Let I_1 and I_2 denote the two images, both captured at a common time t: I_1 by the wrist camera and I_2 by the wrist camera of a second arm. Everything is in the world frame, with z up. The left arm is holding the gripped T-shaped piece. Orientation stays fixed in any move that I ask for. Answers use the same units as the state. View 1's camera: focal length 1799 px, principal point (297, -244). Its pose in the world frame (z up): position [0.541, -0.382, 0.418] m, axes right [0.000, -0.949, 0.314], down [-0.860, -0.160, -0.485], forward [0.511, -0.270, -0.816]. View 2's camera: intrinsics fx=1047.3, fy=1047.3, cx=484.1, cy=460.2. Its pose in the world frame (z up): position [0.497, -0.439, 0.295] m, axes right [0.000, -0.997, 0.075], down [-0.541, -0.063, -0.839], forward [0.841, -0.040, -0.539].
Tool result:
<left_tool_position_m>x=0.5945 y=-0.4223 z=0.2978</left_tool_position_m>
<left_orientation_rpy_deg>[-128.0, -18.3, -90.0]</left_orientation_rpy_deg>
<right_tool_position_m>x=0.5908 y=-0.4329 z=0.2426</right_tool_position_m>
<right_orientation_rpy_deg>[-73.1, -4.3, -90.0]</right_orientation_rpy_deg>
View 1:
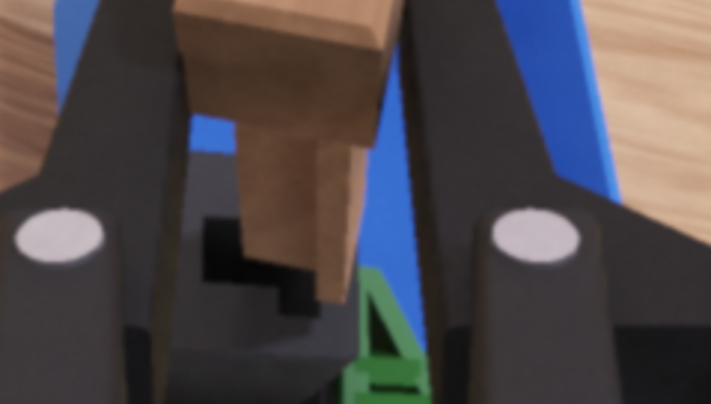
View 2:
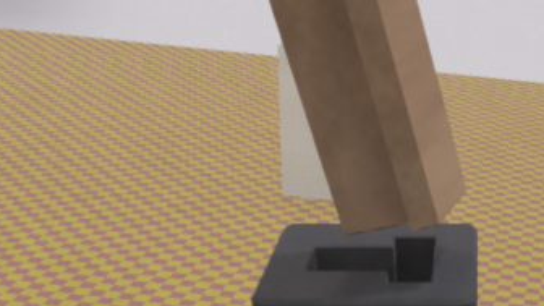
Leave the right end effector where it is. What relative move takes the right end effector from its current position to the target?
x=0.0000 y=0.0000 z=0.0000
